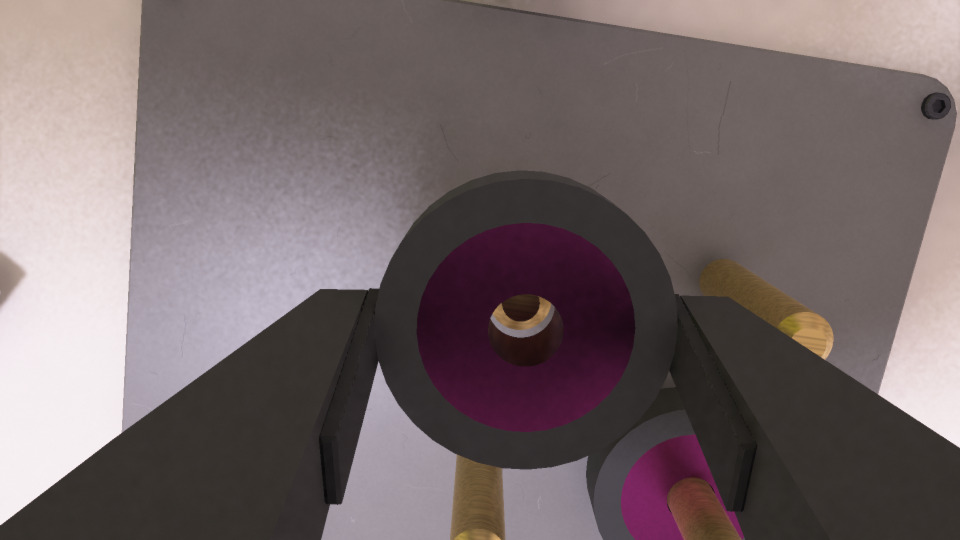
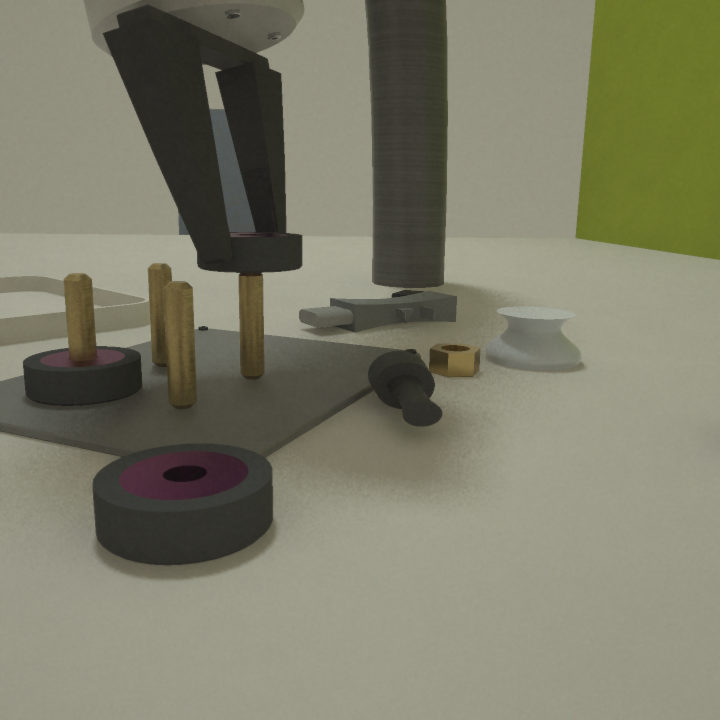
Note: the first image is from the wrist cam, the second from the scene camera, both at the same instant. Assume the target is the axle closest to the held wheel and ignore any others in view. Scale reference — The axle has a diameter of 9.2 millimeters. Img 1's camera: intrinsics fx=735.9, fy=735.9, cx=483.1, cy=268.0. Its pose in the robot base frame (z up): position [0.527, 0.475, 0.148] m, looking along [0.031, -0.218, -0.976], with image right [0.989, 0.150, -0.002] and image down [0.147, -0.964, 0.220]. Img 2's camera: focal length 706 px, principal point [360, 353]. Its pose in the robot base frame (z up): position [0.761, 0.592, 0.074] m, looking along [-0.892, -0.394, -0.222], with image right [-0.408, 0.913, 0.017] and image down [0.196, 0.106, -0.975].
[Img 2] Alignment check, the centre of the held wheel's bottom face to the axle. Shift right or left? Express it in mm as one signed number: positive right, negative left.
0.0
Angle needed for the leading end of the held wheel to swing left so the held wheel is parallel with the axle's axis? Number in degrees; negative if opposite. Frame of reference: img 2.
0
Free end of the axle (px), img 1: [520, 303]
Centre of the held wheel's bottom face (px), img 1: [521, 305]
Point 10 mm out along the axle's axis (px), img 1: [524, 323]
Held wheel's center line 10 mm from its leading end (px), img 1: [524, 326]
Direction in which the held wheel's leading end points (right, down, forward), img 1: [0.00, -0.22, 0.97]
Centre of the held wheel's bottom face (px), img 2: [250, 267]
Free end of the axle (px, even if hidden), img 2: [250, 269]
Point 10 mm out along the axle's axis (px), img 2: [250, 242]
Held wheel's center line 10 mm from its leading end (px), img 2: [250, 240]
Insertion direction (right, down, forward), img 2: [-0.02, 0.97, 0.22]
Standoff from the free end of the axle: 1.0 mm
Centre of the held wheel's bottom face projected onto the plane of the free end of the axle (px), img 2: [250, 269]
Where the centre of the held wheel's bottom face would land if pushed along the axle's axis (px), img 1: [520, 303]
